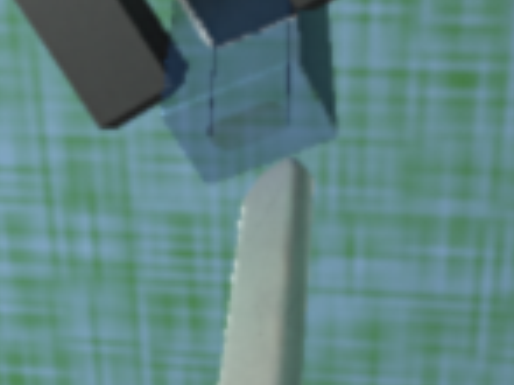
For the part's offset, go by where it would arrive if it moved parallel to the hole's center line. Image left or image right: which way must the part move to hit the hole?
Image left
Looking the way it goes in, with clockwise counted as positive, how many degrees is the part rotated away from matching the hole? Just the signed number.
-16
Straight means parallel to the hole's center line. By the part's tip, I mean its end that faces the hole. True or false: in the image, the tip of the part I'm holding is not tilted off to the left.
True
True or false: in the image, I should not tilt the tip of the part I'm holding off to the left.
False
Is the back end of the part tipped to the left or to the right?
left
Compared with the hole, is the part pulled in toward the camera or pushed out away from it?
Pulled in
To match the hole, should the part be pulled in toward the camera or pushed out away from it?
Pushed out
